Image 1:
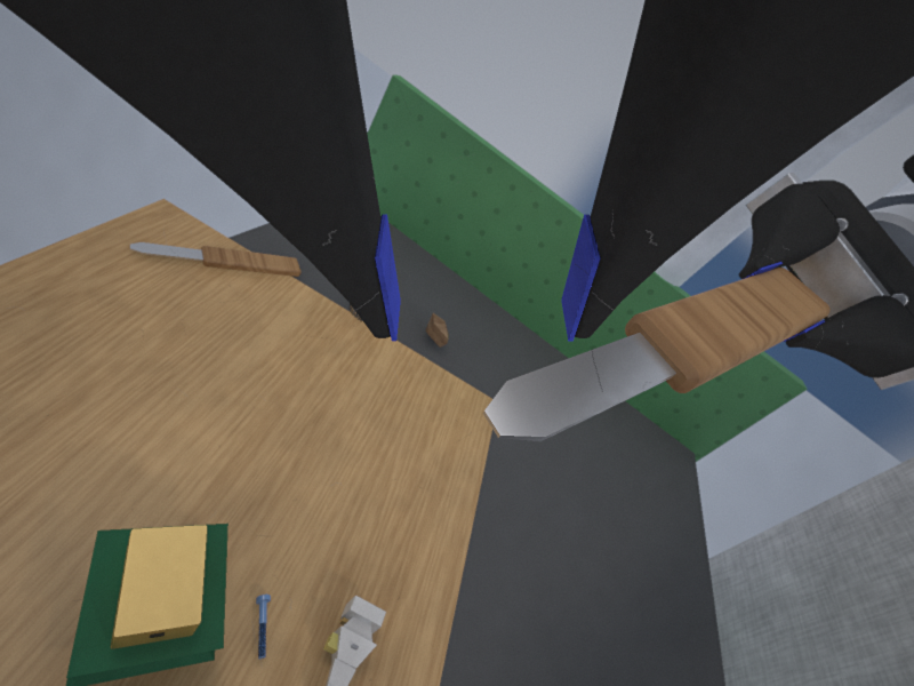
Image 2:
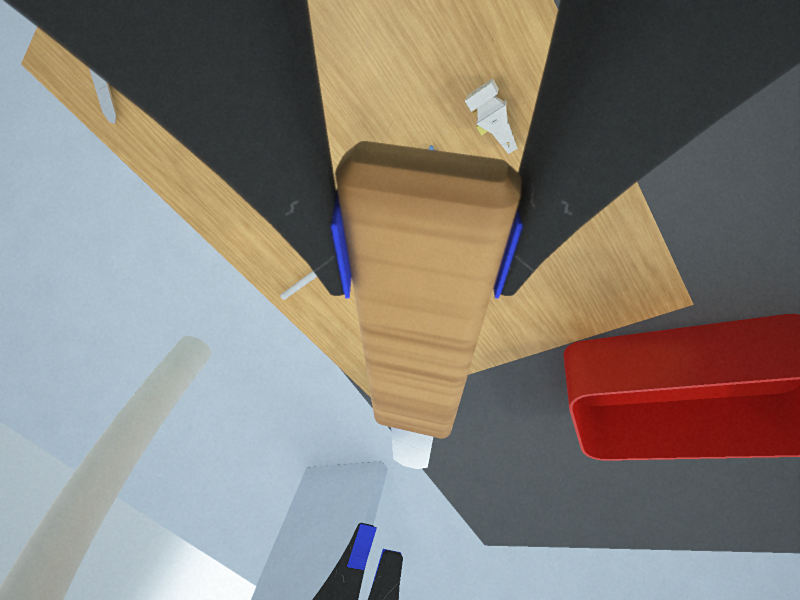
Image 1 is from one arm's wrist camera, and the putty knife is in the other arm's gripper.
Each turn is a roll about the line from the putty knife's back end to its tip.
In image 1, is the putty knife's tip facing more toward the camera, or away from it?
Toward

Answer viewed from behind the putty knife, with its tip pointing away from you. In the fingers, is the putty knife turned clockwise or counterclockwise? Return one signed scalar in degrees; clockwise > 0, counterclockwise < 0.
13

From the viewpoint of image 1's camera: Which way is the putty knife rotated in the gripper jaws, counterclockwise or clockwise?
Counterclockwise

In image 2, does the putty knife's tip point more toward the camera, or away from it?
Away
